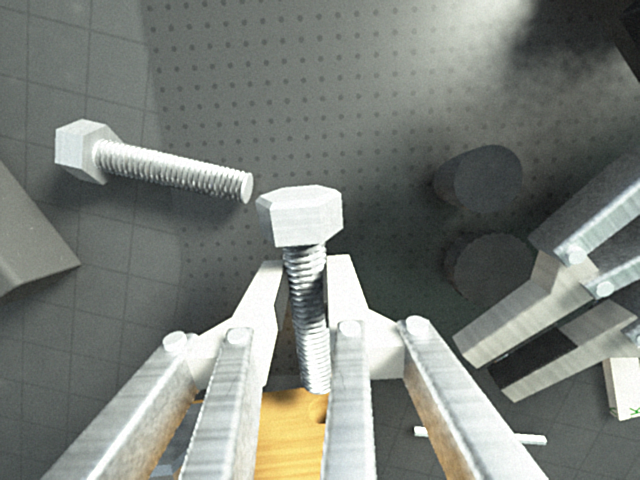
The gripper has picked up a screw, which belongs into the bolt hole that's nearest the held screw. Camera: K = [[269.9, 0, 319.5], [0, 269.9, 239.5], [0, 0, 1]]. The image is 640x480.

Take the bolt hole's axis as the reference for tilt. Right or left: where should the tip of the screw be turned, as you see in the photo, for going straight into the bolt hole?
right
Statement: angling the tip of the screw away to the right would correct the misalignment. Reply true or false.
true
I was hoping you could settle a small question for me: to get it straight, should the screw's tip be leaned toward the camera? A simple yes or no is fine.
Yes
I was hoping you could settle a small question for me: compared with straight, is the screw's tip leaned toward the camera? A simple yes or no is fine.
No
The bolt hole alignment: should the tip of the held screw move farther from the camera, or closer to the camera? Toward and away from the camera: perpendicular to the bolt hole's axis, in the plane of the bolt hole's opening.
farther
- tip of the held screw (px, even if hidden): (319, 380)
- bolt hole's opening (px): (324, 408)
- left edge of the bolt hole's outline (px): (307, 413)
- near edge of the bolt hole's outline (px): (327, 423)
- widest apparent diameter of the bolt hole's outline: 35 px
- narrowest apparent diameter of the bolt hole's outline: 27 px
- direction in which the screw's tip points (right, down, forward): [0.08, 0.92, 0.38]
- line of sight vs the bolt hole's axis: 47 degrees
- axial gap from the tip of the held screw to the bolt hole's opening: 18 mm
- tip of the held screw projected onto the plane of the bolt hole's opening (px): (325, 414)
